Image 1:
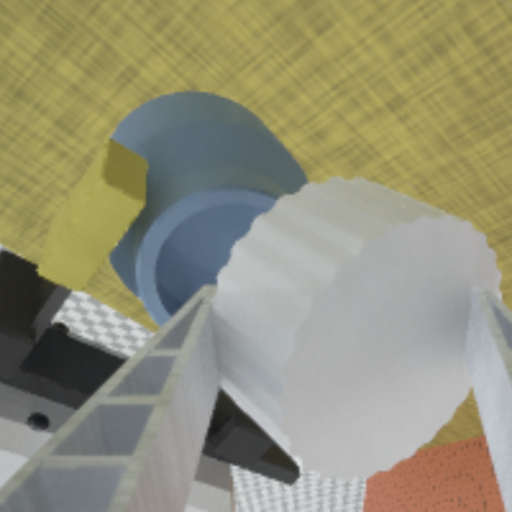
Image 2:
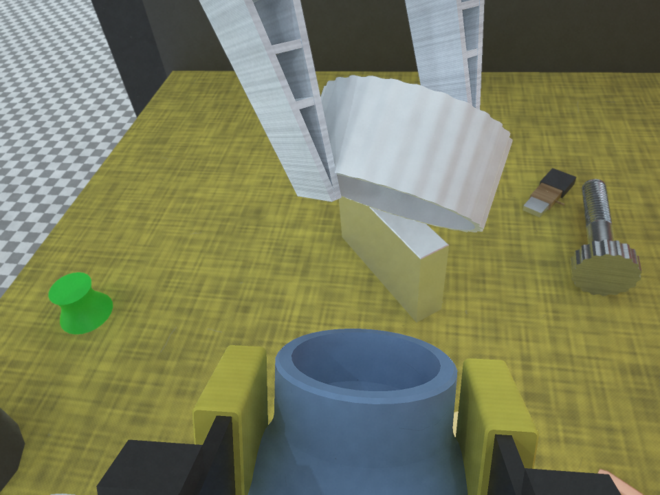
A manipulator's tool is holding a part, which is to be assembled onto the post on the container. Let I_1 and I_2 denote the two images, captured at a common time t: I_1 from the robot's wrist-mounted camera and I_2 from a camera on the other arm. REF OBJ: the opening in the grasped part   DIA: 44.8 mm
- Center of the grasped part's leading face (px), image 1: (326, 304)
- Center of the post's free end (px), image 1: (233, 275)
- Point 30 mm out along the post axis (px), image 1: (259, 339)
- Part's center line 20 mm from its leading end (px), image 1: (395, 351)
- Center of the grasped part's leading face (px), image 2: (387, 202)
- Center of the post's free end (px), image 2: (365, 357)
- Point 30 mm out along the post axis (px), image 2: (371, 233)
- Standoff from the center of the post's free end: 36.0 mm
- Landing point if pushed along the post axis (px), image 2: (379, 337)
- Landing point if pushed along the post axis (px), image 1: (282, 233)

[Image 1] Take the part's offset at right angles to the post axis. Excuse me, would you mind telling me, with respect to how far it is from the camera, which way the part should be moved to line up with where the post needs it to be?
Farther from the camera

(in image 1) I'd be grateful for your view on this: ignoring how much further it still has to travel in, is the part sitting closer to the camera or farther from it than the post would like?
closer

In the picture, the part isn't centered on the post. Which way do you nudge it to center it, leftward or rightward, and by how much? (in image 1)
Leftward, 14.5 mm

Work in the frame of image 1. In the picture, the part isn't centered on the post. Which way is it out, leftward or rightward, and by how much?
Rightward, 14.5 mm

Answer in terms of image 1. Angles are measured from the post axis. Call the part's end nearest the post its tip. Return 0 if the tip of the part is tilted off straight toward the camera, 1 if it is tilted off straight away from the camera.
0

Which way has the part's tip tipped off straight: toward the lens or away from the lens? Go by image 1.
Toward the lens, by 7°.

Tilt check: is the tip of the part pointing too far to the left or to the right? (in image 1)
left

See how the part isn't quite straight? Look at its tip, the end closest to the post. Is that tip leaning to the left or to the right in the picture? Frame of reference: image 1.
Left

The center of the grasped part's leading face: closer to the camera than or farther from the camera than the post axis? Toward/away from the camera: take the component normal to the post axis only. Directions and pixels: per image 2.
Farther

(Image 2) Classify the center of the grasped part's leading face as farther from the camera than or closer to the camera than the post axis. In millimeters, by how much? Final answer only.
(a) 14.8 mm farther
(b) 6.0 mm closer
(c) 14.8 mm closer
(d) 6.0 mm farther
a
